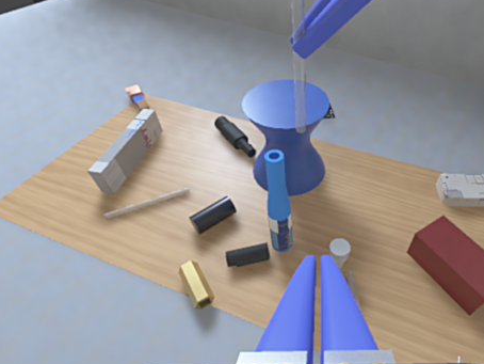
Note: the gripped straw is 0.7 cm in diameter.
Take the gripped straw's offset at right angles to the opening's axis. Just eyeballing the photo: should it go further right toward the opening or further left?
It should go further left.
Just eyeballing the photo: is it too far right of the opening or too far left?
It's too far right.
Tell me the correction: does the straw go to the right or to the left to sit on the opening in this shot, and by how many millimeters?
To the left, 21 millimeters
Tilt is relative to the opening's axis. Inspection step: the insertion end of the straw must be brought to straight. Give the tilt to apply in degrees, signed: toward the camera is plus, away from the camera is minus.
-3°
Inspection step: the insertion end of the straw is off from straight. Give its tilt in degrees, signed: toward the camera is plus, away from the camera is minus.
3°
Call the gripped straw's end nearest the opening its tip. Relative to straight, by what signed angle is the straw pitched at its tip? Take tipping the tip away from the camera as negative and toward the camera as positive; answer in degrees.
+3°
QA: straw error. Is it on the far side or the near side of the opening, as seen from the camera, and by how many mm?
Near side, 2 mm
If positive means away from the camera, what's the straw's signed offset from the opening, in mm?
-2 mm
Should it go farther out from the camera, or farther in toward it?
Farther out from the camera, 2 mm.
